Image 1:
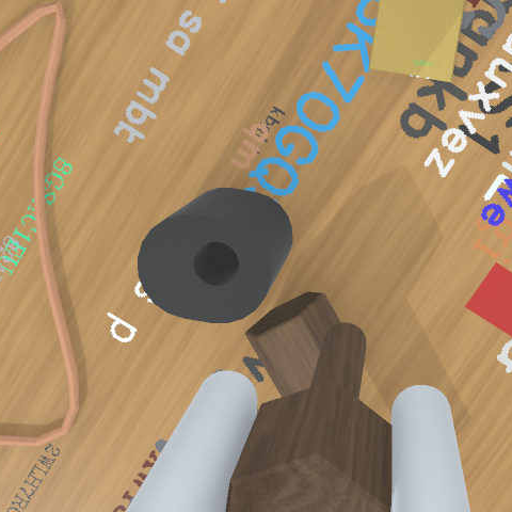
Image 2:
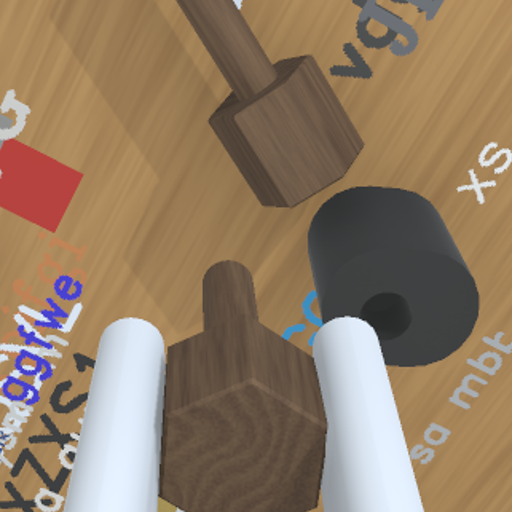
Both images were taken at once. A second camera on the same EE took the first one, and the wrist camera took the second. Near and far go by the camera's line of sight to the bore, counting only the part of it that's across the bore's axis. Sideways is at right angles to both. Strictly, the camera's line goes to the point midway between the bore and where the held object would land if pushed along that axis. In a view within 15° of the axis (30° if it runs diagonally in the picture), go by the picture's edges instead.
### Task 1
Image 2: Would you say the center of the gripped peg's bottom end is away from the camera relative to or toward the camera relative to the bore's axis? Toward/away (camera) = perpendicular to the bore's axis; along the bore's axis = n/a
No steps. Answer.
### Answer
Toward
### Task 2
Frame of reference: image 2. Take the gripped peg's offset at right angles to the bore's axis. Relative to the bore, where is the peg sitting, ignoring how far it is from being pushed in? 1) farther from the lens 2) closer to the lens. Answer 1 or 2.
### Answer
2
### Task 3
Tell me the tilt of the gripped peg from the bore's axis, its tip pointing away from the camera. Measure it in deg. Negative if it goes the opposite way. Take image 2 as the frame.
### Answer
+2
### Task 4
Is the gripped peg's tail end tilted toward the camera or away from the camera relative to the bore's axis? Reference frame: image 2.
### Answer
Toward
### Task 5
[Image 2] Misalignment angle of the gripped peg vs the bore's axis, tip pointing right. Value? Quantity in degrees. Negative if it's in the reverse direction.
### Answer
-1
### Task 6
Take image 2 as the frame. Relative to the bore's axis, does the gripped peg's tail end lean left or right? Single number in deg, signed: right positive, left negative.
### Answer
+1
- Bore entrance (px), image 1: (216,263)
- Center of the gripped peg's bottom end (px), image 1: (345,342)
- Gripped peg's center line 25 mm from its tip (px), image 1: (333,398)
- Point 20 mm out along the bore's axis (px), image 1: (192,290)
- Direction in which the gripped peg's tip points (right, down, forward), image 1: [0.03, -0.21, 0.98]
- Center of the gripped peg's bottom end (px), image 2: (227,284)
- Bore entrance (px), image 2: (385,316)
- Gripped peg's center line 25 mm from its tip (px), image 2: (232,341)
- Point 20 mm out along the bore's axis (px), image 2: (401,364)
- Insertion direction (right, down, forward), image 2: [0.02, -0.47, 0.88]
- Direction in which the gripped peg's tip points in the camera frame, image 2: [0.01, -0.44, 0.90]
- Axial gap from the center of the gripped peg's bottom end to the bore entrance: 11 mm
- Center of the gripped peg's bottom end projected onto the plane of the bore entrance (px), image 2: (227,260)
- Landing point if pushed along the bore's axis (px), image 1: (348,324)
